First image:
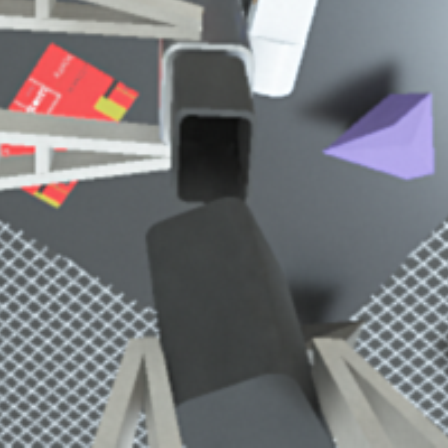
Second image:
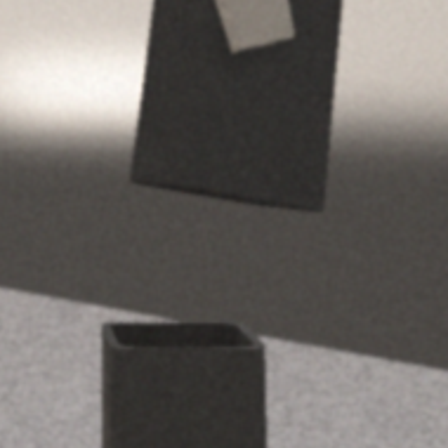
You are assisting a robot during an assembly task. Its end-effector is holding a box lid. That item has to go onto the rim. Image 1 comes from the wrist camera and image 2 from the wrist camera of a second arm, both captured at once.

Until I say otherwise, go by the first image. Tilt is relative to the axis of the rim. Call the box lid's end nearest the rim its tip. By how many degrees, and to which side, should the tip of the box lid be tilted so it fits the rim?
5° to the right
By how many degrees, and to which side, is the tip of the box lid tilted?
5° to the left
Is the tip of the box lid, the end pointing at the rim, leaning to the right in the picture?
No
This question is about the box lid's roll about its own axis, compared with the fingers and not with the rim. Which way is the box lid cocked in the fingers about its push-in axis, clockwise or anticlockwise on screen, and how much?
anticlockwise, 26°
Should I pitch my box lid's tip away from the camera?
Yes.
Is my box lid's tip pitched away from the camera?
No.
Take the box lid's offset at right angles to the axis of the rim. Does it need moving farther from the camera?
No.
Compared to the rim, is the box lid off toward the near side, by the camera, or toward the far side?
Toward the far side, 5.3 mm.
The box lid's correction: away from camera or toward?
Toward the camera.
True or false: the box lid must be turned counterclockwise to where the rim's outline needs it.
False
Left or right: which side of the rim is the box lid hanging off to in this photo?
left
